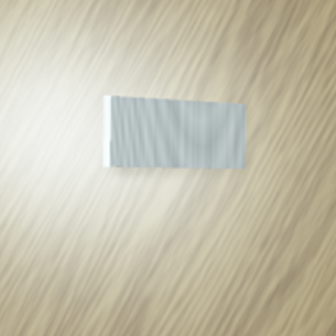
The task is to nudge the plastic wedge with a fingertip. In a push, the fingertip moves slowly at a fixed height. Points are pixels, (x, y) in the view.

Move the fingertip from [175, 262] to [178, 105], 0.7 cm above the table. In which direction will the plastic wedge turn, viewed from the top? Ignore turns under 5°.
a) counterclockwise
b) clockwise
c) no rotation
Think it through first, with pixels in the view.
In the view, it goes mostly up.
The center of mass is at [157, 134].
The push's line passes right of the center of mass.
Pushing up, right of the center of mass, turns it counterclockwise.
Answer: a
